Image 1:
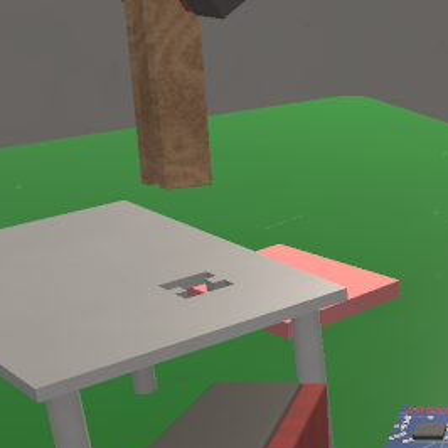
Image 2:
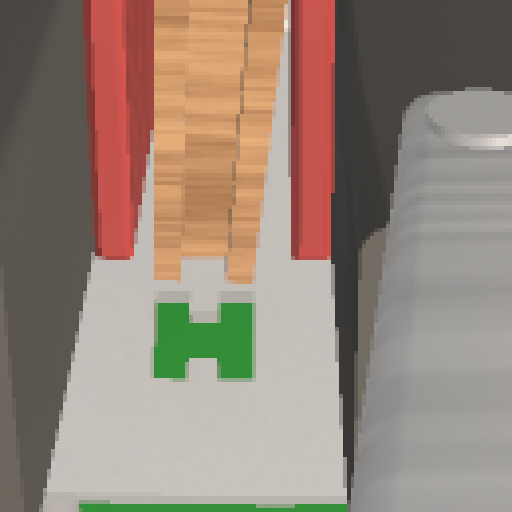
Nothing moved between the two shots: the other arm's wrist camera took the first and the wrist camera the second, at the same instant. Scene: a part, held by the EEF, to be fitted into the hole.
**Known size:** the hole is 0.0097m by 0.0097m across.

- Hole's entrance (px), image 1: (196, 284)
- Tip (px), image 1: (177, 184)
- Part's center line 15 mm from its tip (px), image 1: (169, 92)
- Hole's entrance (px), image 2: (203, 335)
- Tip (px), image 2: (204, 238)
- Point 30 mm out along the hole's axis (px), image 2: (190, 162)
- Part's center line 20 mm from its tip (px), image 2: (210, 128)
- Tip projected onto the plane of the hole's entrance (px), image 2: (211, 333)
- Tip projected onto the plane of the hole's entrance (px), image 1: (193, 284)

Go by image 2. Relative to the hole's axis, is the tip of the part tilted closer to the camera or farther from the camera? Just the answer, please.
Farther

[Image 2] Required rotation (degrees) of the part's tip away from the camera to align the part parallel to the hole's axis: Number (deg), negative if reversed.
-7
